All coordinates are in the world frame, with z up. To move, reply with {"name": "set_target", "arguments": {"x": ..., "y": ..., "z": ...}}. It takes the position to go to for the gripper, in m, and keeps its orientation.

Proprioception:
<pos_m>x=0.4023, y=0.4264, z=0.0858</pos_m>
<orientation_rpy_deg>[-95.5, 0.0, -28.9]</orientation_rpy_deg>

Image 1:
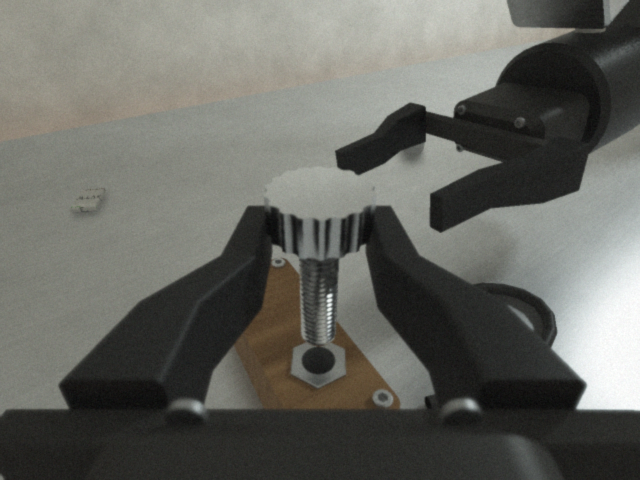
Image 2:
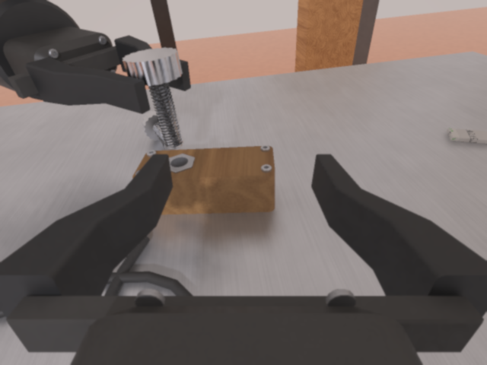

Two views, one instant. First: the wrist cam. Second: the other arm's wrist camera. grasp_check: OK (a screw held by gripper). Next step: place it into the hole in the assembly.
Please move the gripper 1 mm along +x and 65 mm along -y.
{"name": "set_target", "arguments": {"x": 0.4033, "y": 0.3614, "z": 0.0858}}
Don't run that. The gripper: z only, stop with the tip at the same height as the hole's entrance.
{"name": "set_target", "arguments": {"x": 0.4023, "y": 0.4264, "z": 0.0719}}
